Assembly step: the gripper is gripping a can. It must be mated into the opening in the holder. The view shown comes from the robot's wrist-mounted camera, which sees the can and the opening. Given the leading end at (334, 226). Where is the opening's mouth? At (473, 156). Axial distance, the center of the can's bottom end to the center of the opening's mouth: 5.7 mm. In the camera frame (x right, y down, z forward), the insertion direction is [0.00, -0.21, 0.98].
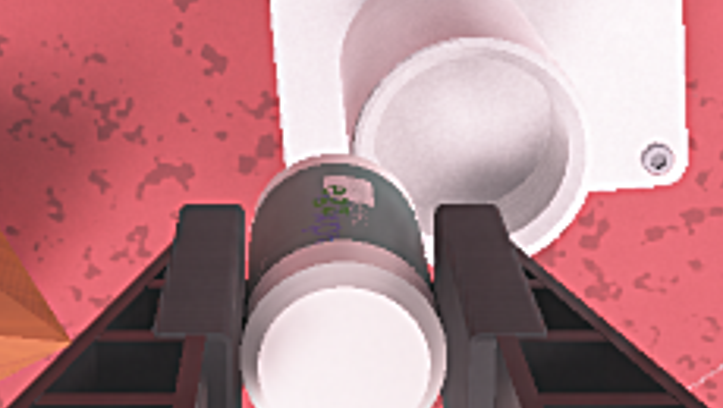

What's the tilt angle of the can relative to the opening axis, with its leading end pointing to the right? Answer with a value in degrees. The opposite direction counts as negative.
0
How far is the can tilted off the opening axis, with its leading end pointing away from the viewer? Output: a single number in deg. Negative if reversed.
0
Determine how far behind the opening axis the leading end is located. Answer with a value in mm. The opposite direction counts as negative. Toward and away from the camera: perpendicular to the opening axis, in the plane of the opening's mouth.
4
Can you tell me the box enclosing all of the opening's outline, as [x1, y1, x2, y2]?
[374, 61, 571, 249]
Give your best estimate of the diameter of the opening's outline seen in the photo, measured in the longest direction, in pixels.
198
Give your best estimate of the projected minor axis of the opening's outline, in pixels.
186
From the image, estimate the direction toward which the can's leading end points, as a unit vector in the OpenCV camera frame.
[0.00, -0.21, 0.98]
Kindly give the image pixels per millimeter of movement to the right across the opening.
7.2
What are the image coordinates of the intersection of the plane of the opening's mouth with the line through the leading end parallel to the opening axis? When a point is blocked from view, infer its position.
(332, 211)
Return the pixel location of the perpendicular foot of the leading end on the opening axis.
(478, 171)
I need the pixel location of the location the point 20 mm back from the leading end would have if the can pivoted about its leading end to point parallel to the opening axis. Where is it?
(338, 290)
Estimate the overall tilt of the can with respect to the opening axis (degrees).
0
